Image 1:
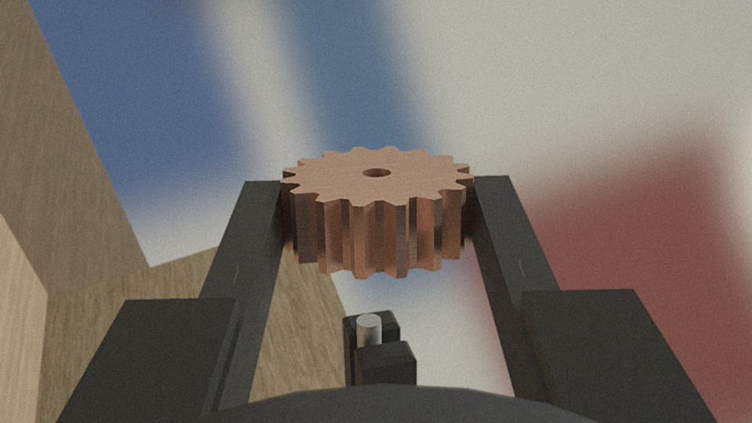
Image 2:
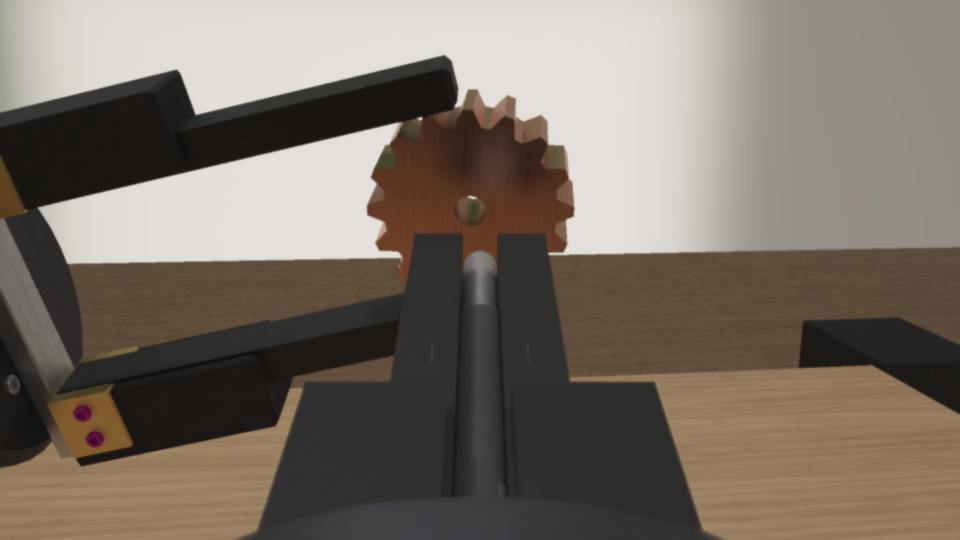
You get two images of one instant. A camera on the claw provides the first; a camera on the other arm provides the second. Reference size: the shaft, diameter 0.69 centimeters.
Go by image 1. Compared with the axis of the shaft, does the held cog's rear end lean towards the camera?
no
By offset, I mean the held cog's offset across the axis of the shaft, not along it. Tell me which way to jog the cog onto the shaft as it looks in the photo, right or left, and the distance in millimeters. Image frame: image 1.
Left, 3.0 millimeters
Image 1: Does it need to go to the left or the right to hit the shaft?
left
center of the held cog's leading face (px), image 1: (377, 238)
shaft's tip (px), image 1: (368, 320)
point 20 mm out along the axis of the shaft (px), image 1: (367, 256)
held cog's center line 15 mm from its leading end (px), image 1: (376, 184)
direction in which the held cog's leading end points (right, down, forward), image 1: [0.02, 0.93, 0.36]
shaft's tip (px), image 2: (480, 266)
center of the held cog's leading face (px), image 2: (469, 211)
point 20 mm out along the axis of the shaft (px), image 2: (480, 231)
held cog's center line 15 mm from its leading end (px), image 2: (473, 189)
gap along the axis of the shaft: 26.2 mm
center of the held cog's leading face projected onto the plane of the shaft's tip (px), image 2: (468, 255)
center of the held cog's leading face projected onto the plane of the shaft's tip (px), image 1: (379, 323)
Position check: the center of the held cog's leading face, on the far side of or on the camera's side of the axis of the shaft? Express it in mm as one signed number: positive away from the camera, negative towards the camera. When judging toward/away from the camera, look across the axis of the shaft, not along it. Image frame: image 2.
-2.5
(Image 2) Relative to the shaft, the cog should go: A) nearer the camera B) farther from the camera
B
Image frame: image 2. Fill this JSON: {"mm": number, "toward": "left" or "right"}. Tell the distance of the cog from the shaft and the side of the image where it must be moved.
{"mm": 2.4, "toward": "right"}
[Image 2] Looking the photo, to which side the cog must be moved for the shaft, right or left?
Right
